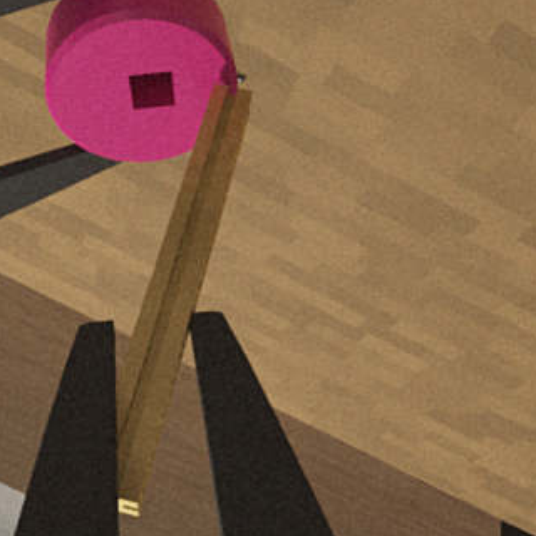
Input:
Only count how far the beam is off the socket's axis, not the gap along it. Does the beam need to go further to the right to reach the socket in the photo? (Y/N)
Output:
N

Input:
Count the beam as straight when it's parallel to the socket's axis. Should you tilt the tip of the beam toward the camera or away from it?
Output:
away

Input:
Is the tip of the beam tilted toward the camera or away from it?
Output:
toward

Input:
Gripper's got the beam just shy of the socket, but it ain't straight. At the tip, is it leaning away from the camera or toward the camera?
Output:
Toward

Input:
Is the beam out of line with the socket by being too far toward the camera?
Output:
No

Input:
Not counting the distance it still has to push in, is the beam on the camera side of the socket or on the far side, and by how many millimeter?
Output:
On the far side, 4.6 mm.

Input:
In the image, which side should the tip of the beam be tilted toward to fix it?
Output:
Left

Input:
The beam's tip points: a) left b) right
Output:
b

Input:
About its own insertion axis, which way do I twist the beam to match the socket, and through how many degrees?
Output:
Counterclockwise, through 6 degrees.
